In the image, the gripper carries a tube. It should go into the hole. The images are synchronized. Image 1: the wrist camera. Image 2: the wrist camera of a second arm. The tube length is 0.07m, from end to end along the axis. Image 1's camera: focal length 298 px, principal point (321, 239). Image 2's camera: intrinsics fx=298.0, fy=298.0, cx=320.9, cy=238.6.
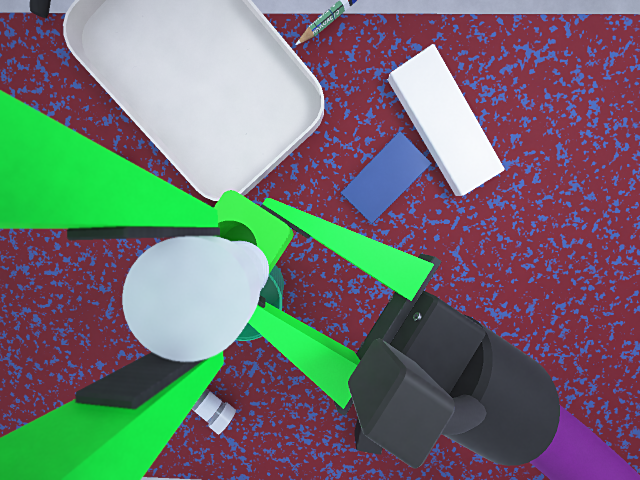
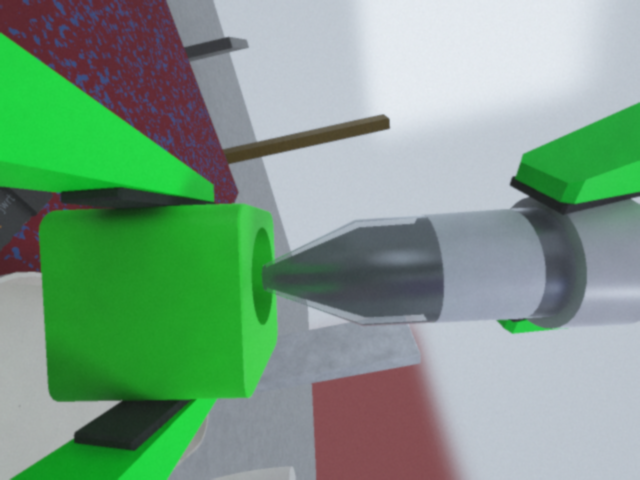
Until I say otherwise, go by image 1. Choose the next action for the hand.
Tilt the tube's rear end 2 deg up in the image, pivoting on its leading end. Move the tube 10 mm left and 8 mm up in the image. Then slide it straight in.

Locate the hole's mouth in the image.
(229, 247)

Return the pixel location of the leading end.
(249, 264)

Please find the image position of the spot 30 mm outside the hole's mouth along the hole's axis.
(207, 248)

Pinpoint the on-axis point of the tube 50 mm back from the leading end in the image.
(215, 283)

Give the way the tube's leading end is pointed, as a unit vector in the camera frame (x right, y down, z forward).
[-0.05, -0.02, 1.00]

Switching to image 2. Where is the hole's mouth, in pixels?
(264, 275)

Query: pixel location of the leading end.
(264, 277)

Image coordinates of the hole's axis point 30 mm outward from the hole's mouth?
(380, 271)

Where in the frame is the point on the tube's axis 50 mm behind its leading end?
(499, 263)

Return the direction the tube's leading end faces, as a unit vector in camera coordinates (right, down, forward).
[-1.00, 0.07, 0.05]

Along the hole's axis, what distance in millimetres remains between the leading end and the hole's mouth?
3 mm

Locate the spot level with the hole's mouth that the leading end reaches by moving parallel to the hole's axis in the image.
(251, 277)

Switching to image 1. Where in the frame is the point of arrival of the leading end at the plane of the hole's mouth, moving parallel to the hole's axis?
(250, 264)

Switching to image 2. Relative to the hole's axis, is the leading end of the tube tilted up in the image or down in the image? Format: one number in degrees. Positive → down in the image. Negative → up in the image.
2

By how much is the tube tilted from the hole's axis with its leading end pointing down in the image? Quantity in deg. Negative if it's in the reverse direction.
2
